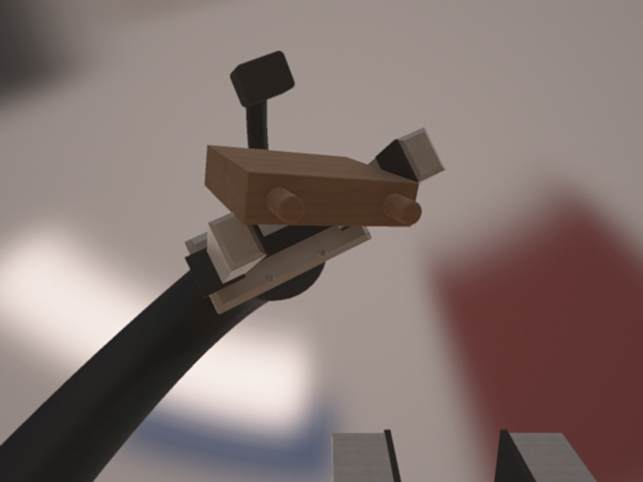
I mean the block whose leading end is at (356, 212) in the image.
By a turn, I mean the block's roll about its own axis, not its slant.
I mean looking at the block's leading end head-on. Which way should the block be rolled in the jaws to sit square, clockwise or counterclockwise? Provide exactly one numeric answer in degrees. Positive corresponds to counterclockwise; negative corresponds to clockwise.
26

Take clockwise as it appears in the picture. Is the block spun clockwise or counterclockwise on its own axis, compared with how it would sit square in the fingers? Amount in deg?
clockwise, 26°

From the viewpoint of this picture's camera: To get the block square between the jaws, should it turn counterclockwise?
yes

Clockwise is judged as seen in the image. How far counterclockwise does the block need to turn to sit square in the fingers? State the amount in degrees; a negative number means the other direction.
26
